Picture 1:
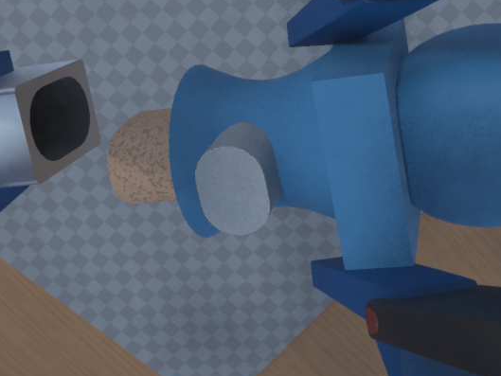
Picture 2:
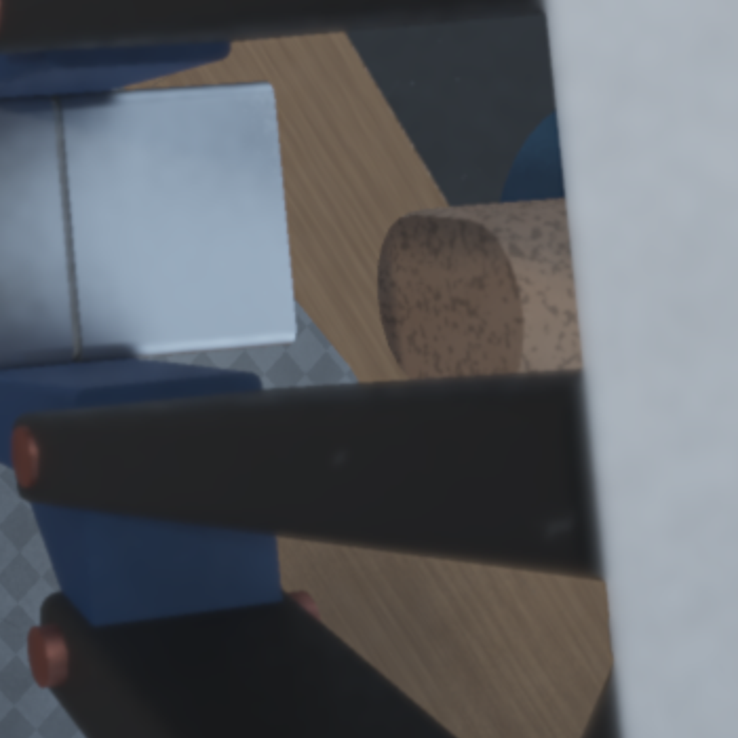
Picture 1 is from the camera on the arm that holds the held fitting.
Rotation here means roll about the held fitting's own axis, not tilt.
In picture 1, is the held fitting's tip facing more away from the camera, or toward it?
Away
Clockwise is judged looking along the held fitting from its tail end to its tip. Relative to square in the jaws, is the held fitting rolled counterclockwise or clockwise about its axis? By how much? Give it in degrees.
Counterclockwise, 20 deg
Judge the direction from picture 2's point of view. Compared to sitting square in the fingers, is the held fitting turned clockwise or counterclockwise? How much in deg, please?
Clockwise, 20 deg
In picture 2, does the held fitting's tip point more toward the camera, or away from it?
Toward
